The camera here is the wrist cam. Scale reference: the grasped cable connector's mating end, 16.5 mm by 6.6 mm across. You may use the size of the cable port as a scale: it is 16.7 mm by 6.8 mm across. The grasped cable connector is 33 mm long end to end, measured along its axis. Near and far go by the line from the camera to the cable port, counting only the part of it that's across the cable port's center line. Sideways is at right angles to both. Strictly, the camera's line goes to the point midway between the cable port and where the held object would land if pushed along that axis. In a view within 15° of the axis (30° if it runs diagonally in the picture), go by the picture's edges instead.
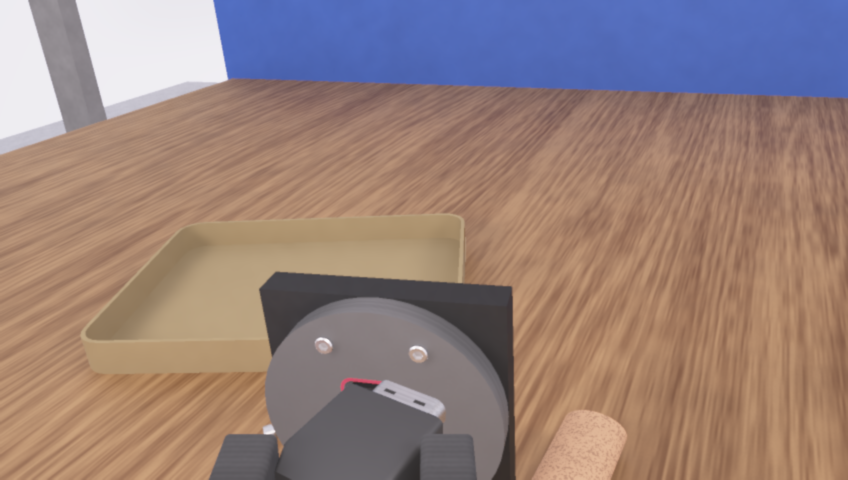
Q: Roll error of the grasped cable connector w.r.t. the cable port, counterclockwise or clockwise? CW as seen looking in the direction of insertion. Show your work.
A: Across its tip, its midline runs from [380, 388] to [446, 414]
Matched to the cable port, that would run from [381, 390] to [446, 412]
So it's rolled about 4° clockwise
=> clockwise

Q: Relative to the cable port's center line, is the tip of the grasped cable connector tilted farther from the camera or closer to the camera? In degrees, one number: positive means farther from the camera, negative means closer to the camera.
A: -7

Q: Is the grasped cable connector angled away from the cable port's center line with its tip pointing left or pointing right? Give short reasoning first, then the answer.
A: Tip at [412, 401]
20 mm back along its center line: [357, 459]
If it were straight, that would be at [384, 466]
The difference has a component of 27.1 px left
At about 5.25 px/mm, that's 27.1 / 5.25 = 5.2 mm
Its rear end leans asin(5.2 / 20) = 15° that way, so its tip points right
=> right

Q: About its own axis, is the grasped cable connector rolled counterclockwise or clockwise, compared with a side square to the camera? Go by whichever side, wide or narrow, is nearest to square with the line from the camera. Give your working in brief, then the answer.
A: Across its tip, its midline runs from [380, 388] to [446, 414]
Square to the camera, that would run from [385, 374] to [440, 428]
So it's rolled about 33° counterclockwise
=> counterclockwise

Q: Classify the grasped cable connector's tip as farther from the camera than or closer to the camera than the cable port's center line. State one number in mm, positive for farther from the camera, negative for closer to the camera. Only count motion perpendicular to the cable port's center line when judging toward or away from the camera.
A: -31.1

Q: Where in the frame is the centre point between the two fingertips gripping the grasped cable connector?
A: [350, 462]

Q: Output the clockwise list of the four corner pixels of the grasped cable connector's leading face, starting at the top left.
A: [380, 376], [446, 401], [446, 426], [381, 400]

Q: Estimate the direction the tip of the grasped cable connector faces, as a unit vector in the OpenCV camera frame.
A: [0.52, -0.39, 0.76]

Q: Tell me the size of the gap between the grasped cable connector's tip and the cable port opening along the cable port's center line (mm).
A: 31.1

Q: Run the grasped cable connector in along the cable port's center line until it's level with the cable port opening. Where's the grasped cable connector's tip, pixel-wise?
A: [445, 324]
